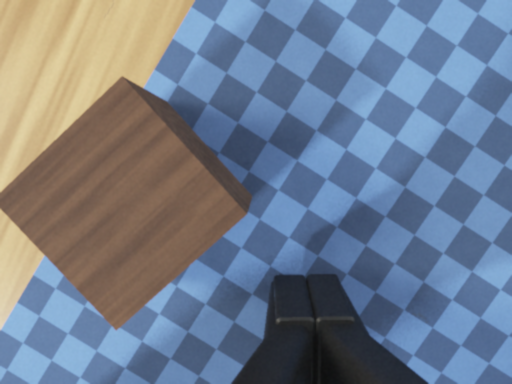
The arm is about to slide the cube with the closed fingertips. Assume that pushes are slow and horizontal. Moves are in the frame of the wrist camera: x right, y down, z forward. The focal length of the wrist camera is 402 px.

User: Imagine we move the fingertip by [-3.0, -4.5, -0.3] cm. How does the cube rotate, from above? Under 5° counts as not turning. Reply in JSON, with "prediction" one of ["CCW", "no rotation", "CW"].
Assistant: {"prediction": "CCW"}
